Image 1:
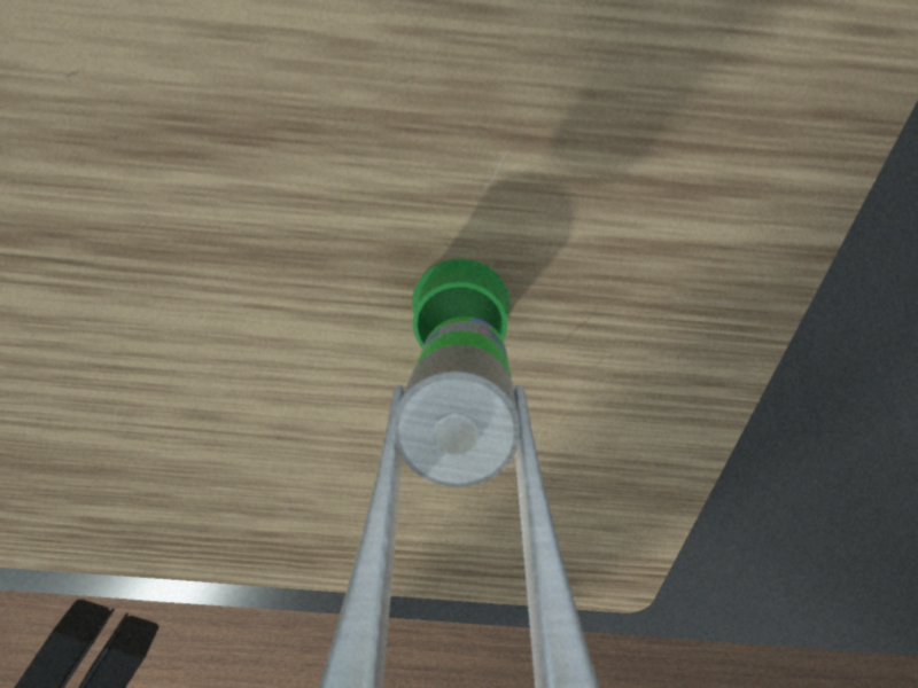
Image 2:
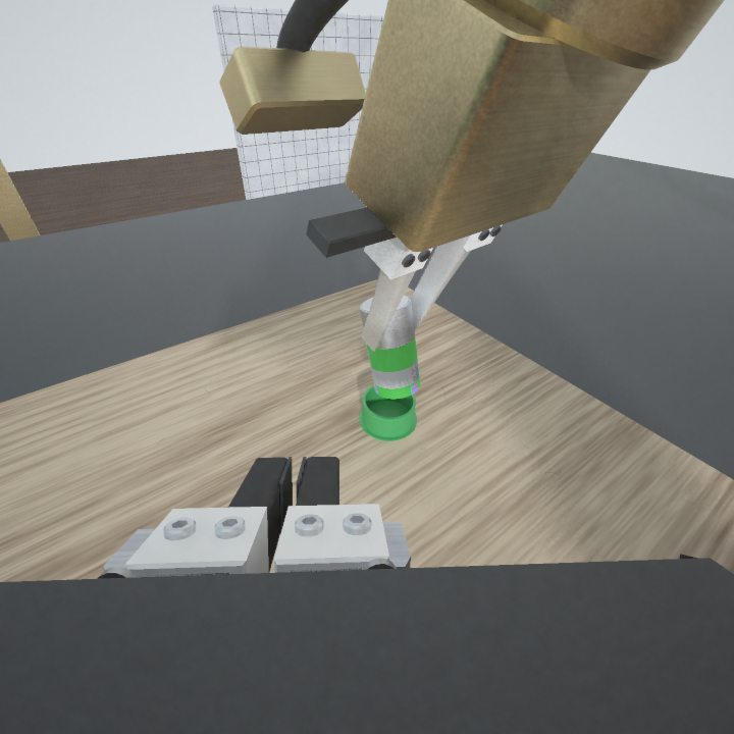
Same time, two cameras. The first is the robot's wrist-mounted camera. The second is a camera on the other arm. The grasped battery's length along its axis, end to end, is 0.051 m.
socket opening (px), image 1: (459, 326)
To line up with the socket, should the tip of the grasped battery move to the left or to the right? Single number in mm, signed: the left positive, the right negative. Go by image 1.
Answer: 2
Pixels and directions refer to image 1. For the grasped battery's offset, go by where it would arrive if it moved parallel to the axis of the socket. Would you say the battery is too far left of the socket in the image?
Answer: No
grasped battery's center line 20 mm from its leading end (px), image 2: (392, 355)
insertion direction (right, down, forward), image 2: [-0.01, 0.78, 0.63]
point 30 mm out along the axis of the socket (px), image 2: (391, 359)
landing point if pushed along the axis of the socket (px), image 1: (465, 337)
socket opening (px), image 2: (389, 399)
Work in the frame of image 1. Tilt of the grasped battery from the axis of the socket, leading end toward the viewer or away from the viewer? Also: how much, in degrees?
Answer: away, 14.0°
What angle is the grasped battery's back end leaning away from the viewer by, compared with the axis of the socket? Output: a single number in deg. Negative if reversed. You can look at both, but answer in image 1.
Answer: -14.0
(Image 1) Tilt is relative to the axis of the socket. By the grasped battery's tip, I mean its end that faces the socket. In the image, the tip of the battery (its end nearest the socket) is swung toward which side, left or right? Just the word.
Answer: right
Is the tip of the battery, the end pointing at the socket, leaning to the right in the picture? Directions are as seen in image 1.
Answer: Yes
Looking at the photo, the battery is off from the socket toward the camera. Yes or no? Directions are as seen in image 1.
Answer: No
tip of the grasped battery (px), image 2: (397, 386)
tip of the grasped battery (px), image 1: (464, 357)
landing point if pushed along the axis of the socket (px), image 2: (396, 402)
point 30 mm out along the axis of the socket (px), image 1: (457, 378)
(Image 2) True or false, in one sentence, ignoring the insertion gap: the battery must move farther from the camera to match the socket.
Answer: True, it must move farther from the camera.
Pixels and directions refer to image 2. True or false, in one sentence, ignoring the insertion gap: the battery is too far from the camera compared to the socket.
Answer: False, it is not too far from the camera.
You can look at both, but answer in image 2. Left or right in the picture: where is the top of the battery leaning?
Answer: Left
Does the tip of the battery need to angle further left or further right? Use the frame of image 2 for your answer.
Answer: Further left
